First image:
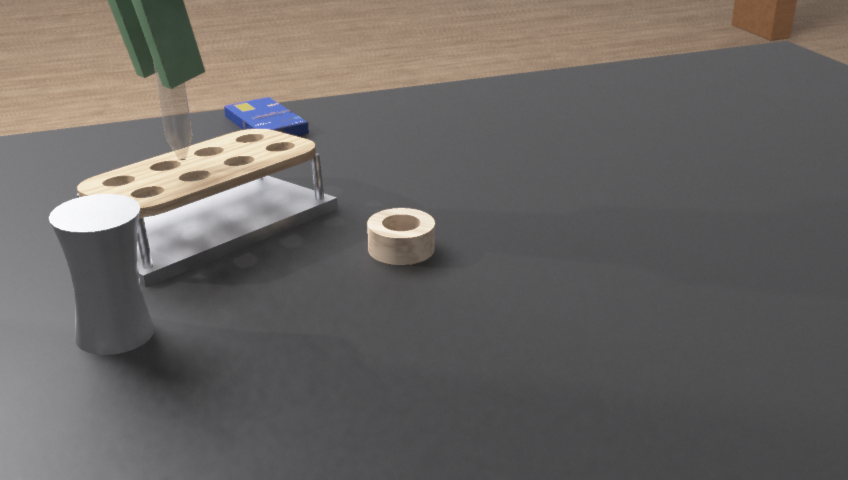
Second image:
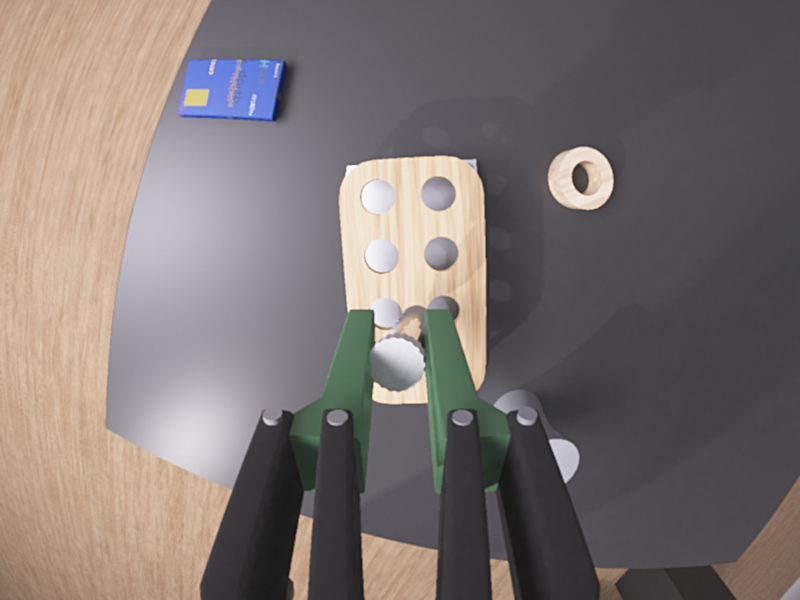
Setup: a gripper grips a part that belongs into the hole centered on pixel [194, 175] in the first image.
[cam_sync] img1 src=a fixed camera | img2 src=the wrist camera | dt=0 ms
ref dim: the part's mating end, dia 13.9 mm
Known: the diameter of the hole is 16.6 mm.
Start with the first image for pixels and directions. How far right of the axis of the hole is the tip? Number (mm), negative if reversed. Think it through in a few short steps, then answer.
Tip at (182, 159), hole at (194, 175)
Gap along the axis ≈ 6.3 mm
Pushed straight in, it lands at (184, 171)
Its miss has a component of 9.4 px left
Scale that way ≈ 1.96 px/mm
Offset = 9.4 / 1.96 = 4.8 mm
Final answer: -4.8
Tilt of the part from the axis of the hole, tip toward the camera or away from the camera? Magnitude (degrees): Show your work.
If it were straight, the part would be seen about 73° from end-on
It's seen about 78° from end-on
Its tail end leans 78 - 73 = 5° away from the camera, so its tip points toward the camera
Final answer: toward, 5 deg
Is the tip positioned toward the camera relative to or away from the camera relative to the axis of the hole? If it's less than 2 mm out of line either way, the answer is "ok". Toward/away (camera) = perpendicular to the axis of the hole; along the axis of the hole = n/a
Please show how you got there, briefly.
The first image: tip at (182, 159), hole at (194, 175)
The second image: tip at (419, 314), hole at (443, 312)
Let g be the gap along the axis, d the offset away from the first image's camera, and s the offset to the right in the first image
s ≈ -4.8 mm
In the first image it looks 9.3 mm out along the axis: 0.95 g + 0.32 d = 9.3
In the second image it looks -11.2 mm across the axis (right is positive): -0.8 d + 0.6 s = -11.2
Solving: g = 6.3 mm, d = 10.4 mm
Final answer: away
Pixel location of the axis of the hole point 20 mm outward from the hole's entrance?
(188, 139)
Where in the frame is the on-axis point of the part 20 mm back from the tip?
(176, 122)
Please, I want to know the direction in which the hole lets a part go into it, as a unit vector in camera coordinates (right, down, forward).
[0.06, 0.91, 0.40]
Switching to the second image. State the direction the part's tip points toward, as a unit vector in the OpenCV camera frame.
[0.15, -0.18, 0.97]
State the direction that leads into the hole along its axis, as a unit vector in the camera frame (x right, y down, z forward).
[0.07, -0.24, 0.97]
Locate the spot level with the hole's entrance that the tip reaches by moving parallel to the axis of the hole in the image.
(419, 310)
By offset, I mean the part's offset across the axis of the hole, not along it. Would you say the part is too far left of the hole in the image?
Yes
